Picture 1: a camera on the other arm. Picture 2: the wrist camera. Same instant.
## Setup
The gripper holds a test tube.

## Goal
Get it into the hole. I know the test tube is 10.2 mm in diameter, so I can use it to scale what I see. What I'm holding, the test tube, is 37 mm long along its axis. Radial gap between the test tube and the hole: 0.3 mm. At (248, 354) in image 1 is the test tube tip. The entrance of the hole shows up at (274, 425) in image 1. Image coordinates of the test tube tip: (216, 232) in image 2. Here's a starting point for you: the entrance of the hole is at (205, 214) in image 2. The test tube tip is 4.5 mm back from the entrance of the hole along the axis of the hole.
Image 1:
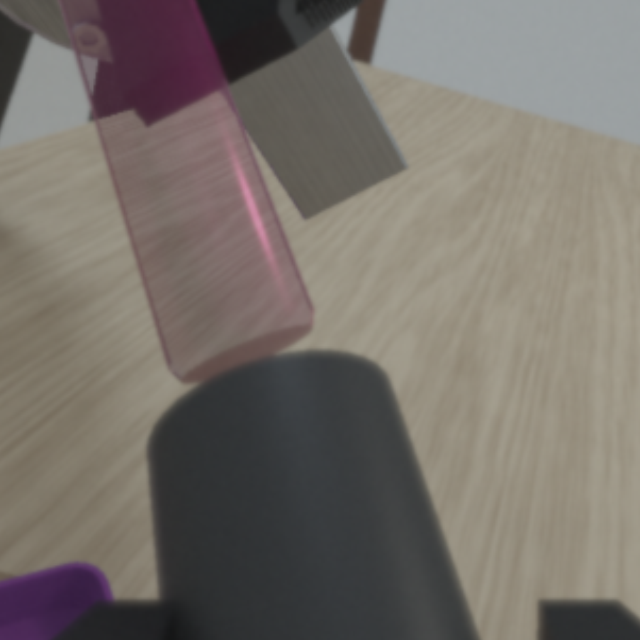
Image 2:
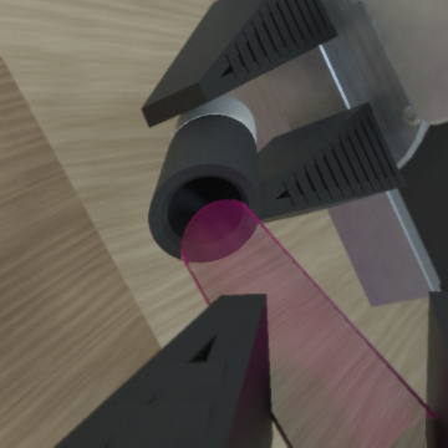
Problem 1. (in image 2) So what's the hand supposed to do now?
Swing the test tube's back end 23 degrees to the left and 5 degrees further from the camera, pivoting on its tip. Shift the test tube 1.7 mm to the left. Then slide it straight in.
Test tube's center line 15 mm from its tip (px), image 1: (181, 158)
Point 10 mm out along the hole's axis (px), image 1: (246, 297)
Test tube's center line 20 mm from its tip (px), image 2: (287, 331)
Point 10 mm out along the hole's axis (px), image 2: (200, 262)
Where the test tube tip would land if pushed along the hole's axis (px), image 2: (217, 213)
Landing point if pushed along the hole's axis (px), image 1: (261, 416)
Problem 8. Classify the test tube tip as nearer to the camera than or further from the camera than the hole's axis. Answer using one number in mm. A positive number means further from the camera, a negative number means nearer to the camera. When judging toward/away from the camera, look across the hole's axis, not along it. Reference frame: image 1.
-1.5
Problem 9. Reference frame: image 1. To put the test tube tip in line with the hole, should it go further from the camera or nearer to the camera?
Further
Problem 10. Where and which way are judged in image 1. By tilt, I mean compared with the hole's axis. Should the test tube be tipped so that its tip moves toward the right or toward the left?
Its tip should move toward the left.
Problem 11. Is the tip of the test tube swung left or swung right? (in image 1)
It's swung right.
